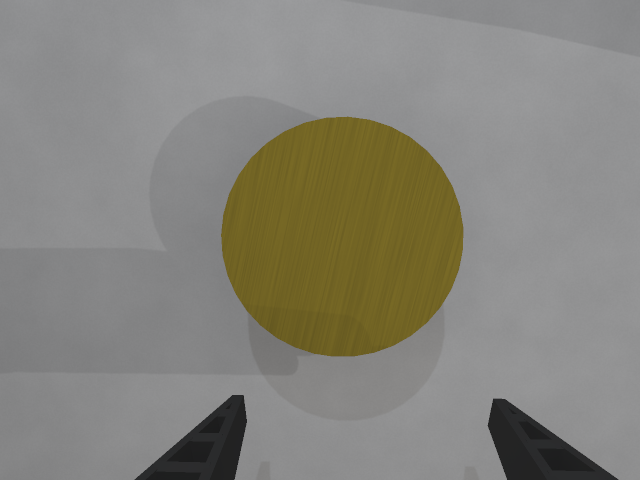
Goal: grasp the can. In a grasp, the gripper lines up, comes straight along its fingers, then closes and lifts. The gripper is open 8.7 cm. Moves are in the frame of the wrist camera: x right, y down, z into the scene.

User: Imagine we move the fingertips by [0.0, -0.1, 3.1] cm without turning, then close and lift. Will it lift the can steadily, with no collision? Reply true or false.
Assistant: false

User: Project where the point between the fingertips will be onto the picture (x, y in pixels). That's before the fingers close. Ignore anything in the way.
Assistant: [357, 375]
